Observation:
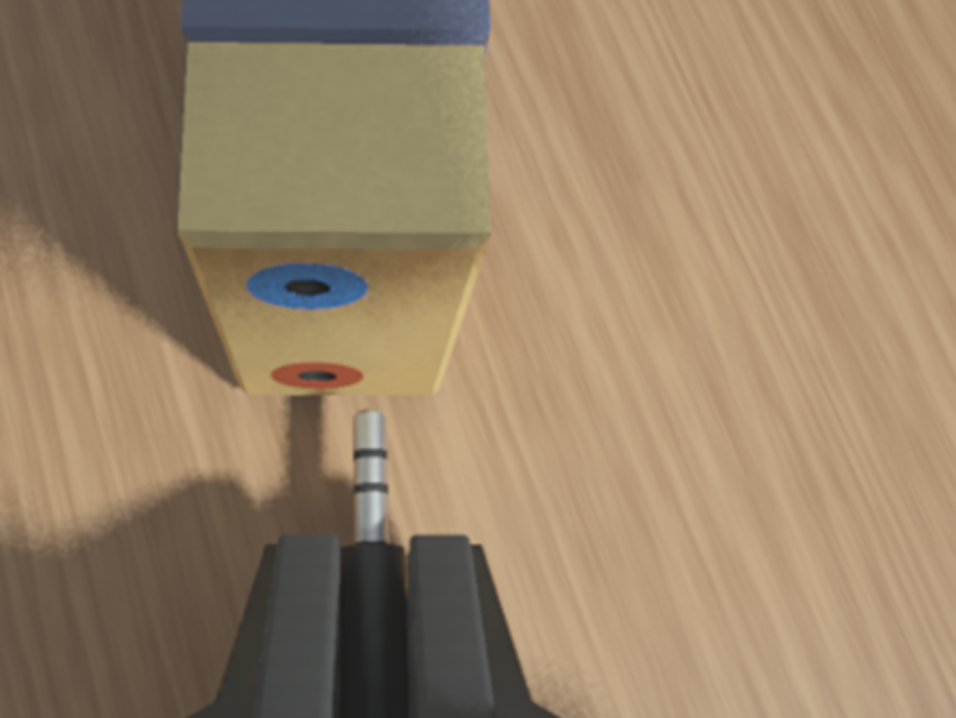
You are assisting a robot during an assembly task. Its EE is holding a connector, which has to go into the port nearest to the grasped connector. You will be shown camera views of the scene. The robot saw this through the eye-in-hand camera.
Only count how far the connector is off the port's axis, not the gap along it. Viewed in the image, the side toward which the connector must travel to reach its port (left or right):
Left
